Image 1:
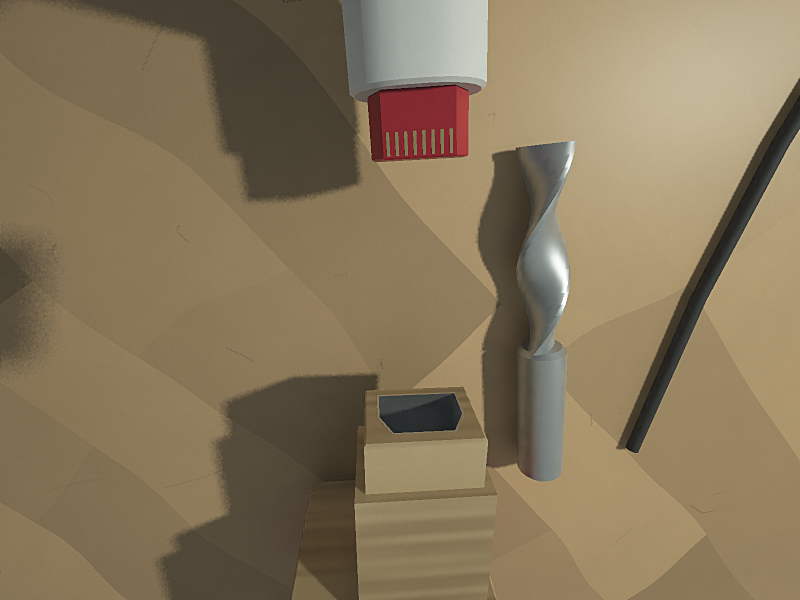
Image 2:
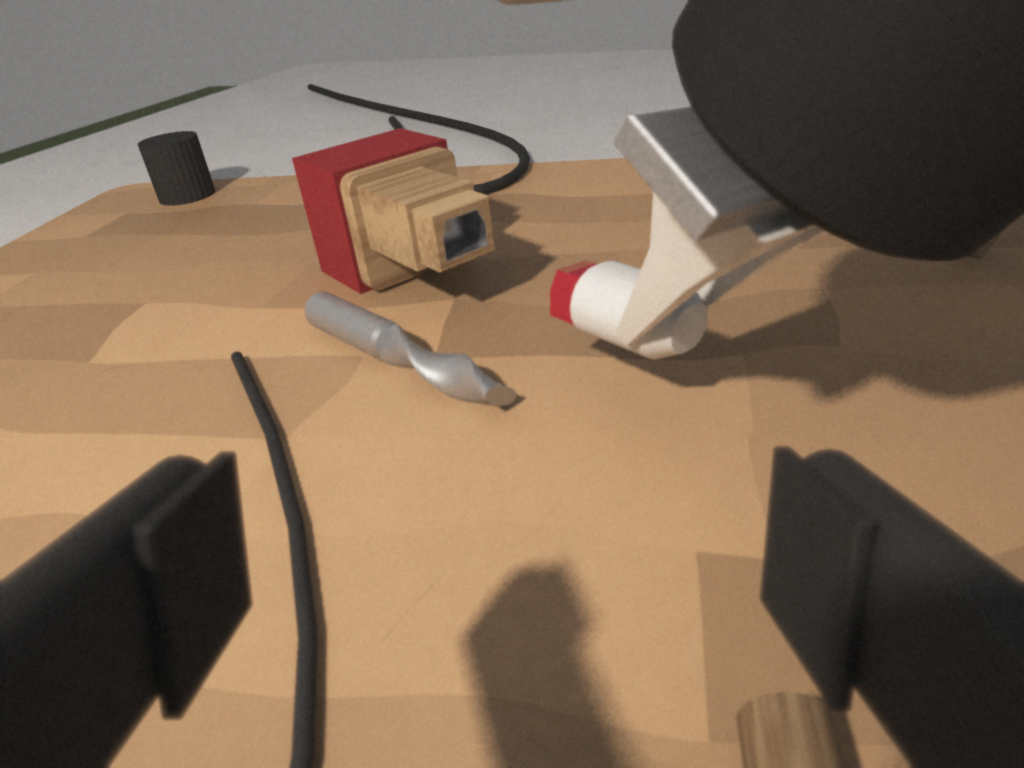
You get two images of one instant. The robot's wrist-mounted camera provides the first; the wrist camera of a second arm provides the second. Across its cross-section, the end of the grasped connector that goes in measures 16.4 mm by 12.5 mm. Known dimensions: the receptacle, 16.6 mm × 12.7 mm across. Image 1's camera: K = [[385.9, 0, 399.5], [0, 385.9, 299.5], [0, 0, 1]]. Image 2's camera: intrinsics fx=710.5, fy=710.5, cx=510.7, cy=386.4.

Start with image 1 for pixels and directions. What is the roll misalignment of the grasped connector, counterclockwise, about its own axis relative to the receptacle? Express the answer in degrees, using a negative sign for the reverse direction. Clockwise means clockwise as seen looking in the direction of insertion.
-7
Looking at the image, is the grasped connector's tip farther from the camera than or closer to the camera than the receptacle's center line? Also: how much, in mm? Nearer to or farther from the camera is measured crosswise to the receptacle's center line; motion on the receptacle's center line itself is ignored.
3.7 mm farther
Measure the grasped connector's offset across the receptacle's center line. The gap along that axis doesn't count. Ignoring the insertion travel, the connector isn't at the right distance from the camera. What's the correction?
Bring it closer to the camera.
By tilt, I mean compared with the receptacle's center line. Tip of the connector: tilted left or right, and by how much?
Right by 3°
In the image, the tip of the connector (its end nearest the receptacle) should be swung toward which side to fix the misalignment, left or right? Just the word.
left
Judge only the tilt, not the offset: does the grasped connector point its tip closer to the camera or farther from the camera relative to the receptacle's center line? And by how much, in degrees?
0 deg
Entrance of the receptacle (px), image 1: (420, 411)
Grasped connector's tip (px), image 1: (419, 159)
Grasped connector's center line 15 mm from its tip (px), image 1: (416, 59)
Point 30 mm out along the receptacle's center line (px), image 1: (423, 267)
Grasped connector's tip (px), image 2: (570, 286)
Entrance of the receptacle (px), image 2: (464, 234)
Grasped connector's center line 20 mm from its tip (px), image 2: (626, 306)
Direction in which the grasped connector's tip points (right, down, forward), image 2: [-0.67, -0.35, 0.65]
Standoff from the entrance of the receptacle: 48.3 mm
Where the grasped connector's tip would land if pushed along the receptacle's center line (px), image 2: (467, 244)
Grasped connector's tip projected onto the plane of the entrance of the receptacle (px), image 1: (416, 401)
